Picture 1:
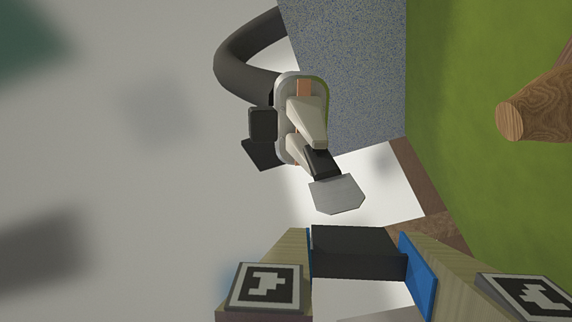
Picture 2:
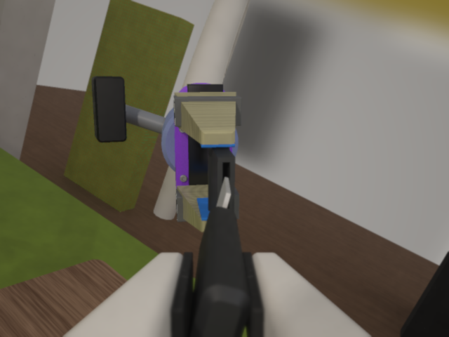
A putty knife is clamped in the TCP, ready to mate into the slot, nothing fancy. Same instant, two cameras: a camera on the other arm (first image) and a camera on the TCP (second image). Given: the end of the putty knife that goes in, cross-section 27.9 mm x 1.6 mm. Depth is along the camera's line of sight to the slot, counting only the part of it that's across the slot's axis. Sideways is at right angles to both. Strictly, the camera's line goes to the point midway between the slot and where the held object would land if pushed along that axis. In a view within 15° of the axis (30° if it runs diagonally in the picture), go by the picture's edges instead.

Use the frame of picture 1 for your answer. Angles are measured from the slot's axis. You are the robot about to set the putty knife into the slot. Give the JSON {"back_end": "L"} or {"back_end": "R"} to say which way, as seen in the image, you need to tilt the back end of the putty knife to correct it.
{"back_end": "R"}
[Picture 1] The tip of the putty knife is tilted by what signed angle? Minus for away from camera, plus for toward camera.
-10°
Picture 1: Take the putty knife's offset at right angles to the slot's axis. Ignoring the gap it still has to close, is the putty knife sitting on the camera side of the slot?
Yes
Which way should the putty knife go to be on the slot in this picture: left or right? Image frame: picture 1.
left
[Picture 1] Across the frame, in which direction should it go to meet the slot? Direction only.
left
